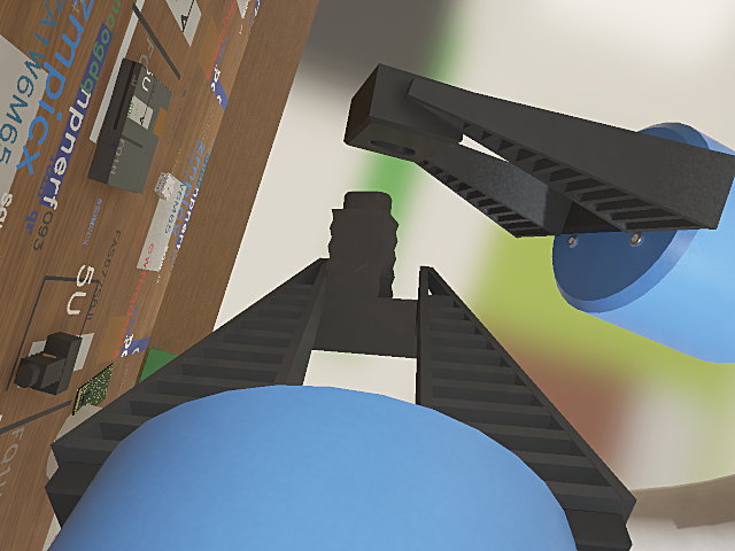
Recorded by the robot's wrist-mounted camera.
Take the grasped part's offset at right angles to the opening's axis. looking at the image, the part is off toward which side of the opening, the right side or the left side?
the left side
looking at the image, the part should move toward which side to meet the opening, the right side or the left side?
the right side
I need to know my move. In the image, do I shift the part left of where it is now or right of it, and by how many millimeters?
Right of it, 4.5 mm
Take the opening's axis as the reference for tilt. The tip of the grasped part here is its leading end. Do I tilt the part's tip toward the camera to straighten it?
Yes.
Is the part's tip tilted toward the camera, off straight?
No.
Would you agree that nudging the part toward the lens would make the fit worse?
Yes
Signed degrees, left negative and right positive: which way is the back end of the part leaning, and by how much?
+6°
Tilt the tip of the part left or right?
Right
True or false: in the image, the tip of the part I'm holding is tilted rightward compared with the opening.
False
